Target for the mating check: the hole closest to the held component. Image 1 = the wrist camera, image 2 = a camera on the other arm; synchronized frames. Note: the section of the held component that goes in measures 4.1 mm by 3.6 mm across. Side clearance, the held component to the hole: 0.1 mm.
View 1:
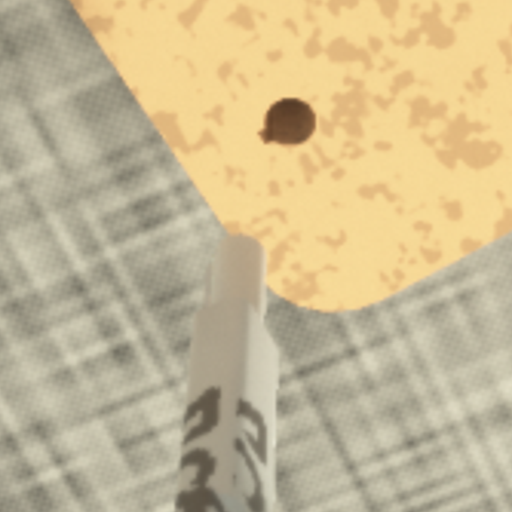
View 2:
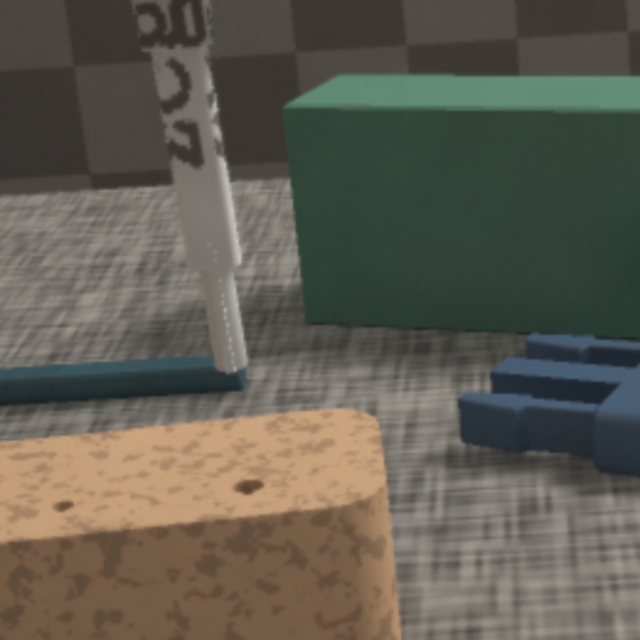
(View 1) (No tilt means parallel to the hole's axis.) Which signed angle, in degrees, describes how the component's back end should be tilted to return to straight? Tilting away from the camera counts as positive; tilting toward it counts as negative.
+2°
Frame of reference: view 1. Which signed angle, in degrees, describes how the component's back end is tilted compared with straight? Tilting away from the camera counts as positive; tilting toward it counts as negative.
-2°
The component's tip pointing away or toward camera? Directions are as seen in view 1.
away
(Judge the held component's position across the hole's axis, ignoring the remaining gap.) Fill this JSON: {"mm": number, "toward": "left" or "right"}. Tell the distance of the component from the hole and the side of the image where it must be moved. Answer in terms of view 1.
{"mm": 3.6, "toward": "right"}
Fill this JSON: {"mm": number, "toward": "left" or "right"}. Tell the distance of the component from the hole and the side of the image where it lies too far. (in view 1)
{"mm": 3.6, "toward": "left"}
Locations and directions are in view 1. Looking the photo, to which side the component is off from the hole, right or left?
Left
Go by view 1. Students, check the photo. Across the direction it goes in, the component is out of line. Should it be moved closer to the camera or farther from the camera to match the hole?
Closer
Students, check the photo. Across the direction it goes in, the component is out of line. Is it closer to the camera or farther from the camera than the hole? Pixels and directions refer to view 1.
Farther
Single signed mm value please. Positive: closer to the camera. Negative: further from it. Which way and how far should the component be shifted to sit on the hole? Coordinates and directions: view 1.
2.3
